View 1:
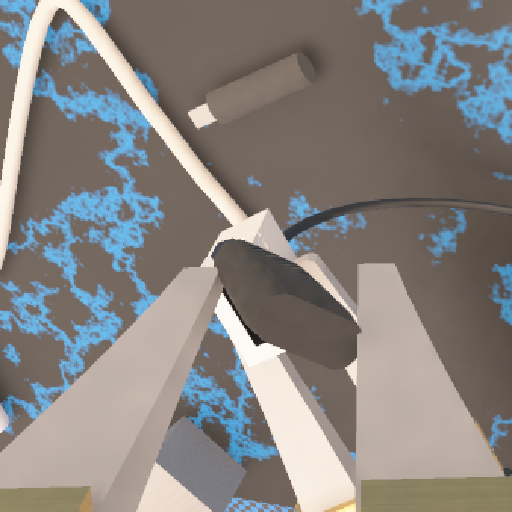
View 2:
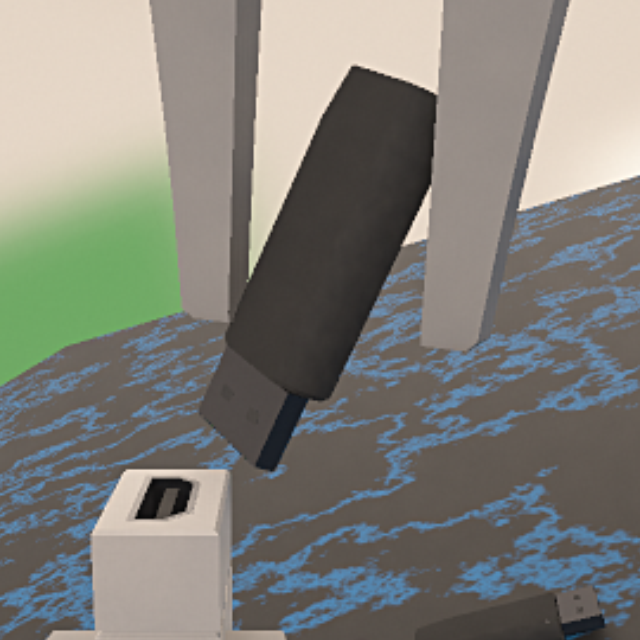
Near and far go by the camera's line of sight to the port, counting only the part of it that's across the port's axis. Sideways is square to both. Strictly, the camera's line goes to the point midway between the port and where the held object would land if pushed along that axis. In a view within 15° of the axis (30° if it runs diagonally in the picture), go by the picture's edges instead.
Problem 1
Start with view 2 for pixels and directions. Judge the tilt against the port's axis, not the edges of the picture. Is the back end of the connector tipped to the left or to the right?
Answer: right
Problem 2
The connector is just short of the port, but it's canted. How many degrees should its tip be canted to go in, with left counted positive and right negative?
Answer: -24°
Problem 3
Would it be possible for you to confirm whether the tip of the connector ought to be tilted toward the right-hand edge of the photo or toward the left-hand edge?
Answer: It ought to be tilted toward the right-hand edge.
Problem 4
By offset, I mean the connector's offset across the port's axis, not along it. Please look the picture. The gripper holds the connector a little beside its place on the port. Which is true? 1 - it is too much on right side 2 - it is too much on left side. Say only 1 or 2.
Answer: 1
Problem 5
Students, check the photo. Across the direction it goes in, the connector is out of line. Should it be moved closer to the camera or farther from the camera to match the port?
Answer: Closer
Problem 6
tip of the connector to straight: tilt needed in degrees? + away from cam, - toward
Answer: -2°
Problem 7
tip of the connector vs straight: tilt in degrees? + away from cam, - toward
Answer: +2°
